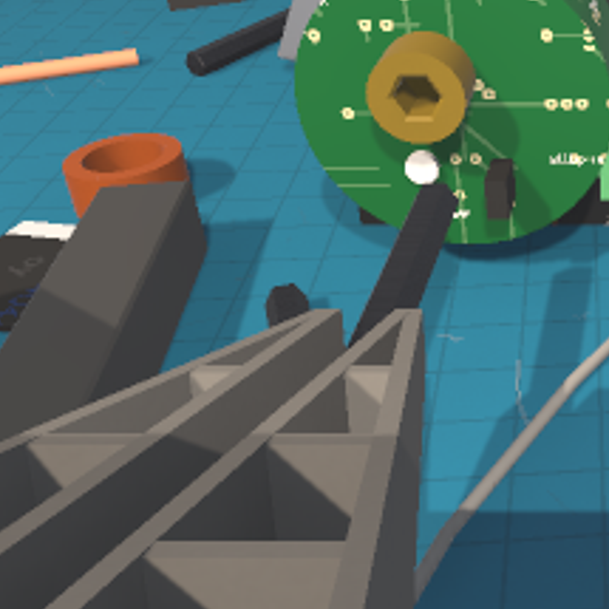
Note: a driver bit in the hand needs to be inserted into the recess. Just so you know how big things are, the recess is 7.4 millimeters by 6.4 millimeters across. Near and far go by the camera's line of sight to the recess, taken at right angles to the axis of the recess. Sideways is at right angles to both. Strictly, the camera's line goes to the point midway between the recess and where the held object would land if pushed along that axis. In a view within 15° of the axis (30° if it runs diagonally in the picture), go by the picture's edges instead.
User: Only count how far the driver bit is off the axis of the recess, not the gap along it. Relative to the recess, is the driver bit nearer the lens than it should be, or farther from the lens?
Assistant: Farther
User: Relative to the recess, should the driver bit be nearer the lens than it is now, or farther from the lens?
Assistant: Nearer
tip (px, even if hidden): (437, 199)
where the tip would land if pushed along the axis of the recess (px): (450, 168)
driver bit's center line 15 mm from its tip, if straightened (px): (415, 249)
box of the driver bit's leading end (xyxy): [418, 184, 456, 214]
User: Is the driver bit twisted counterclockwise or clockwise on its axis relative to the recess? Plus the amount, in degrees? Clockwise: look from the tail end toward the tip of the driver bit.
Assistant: 0°
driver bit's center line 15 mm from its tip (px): (415, 249)
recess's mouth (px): (415, 98)
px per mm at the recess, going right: 6.7
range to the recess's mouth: 17.9 cm
